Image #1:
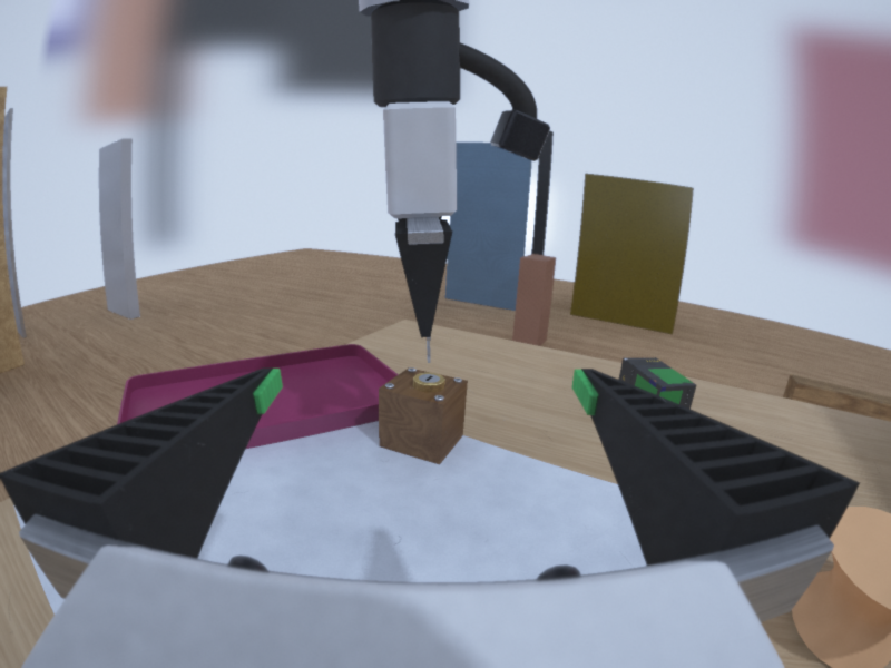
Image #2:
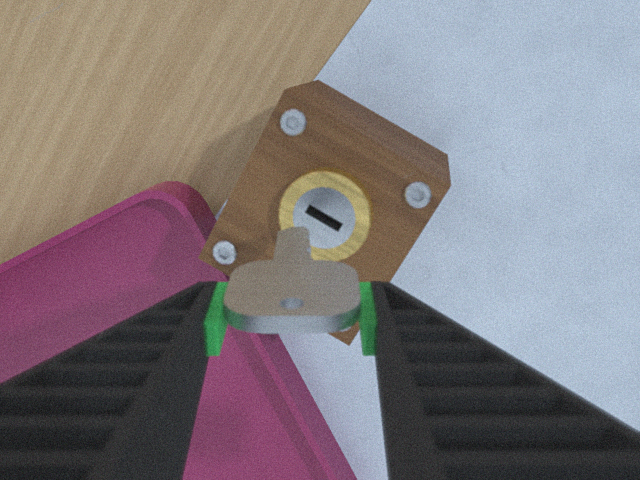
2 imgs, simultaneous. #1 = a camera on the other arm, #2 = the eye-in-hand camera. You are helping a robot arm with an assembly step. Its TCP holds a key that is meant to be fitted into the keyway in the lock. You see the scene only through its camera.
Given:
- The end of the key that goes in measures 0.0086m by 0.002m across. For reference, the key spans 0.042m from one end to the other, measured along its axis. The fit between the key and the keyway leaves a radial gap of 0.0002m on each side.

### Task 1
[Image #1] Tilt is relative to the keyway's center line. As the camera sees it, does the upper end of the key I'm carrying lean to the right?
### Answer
No

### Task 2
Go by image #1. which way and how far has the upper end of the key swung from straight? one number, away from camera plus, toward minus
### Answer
-9.8°

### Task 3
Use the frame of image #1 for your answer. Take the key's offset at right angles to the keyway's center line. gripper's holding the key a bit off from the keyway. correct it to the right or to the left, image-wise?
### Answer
to the right

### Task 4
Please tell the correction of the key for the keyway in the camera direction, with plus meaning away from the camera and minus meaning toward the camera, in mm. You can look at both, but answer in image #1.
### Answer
-3.7 mm

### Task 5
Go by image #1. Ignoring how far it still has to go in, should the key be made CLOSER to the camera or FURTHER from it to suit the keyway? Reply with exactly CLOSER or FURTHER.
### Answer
CLOSER

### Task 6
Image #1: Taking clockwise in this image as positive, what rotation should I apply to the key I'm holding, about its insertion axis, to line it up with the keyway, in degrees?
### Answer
+28.4°

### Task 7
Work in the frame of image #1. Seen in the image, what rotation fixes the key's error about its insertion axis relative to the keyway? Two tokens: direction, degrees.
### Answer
clockwise 28.4

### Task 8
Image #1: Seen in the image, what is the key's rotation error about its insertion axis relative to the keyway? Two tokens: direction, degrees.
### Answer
anticlockwise 28.4
